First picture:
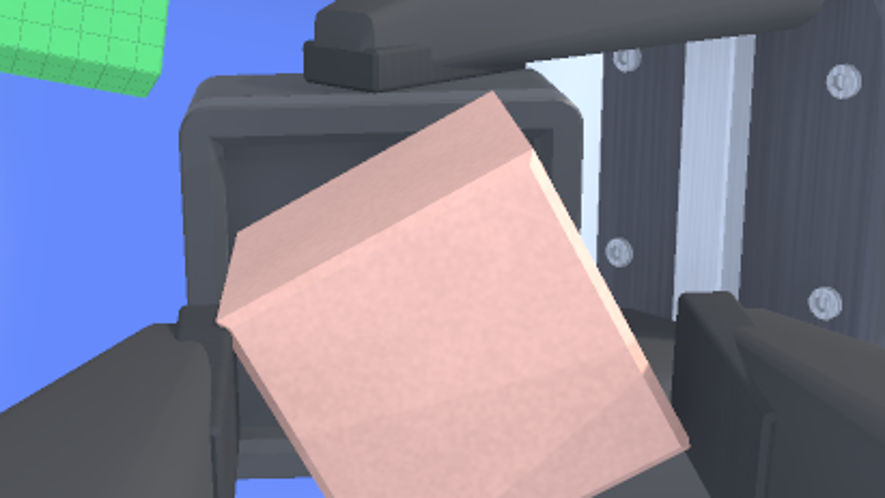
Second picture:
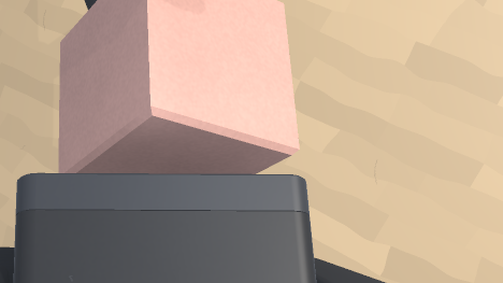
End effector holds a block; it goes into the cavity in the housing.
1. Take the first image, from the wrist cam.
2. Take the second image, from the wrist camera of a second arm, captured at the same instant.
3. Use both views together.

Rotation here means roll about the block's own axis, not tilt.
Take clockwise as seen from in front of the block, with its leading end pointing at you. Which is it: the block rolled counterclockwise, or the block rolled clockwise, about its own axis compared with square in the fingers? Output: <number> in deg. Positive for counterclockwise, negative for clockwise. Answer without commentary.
-28

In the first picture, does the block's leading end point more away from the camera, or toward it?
away
